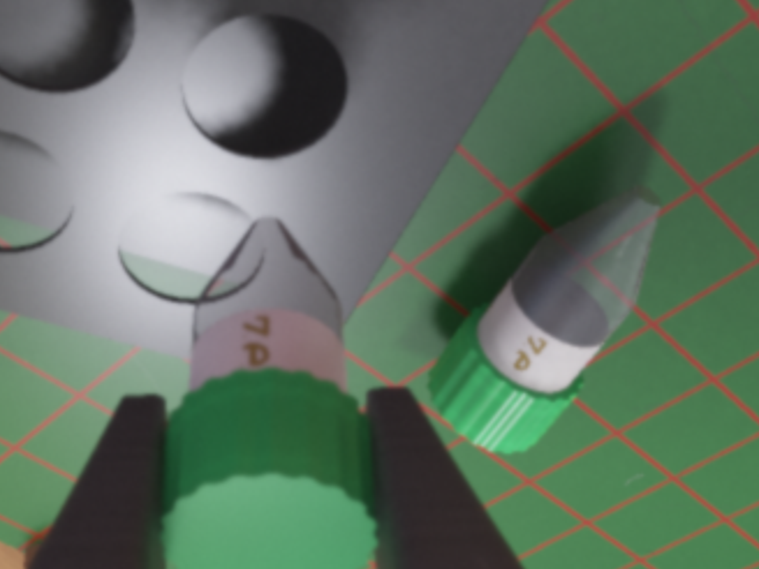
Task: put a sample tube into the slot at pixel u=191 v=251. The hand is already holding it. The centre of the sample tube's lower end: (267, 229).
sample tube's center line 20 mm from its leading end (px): (267, 344)
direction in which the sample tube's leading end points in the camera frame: [0.01, -0.77, 0.64]
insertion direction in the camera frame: [-0.01, -0.76, 0.65]
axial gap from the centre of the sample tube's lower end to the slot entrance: 8.4 mm
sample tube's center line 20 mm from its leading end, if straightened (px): (271, 342)
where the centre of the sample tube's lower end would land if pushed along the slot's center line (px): (266, 188)
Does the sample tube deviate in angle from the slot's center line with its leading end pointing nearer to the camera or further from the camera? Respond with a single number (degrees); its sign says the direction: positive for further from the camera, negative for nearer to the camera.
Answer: -1
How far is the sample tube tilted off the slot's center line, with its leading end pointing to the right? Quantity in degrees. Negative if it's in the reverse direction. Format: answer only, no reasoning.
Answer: 1
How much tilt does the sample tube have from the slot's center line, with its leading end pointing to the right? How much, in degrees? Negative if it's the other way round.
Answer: 1
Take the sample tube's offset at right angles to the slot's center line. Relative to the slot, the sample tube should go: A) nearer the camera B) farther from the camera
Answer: B
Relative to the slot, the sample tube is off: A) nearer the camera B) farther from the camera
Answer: A
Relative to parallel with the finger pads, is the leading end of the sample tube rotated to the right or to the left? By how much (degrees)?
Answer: 1 degree right
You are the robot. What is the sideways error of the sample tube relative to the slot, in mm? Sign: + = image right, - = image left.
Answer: +10.1 mm
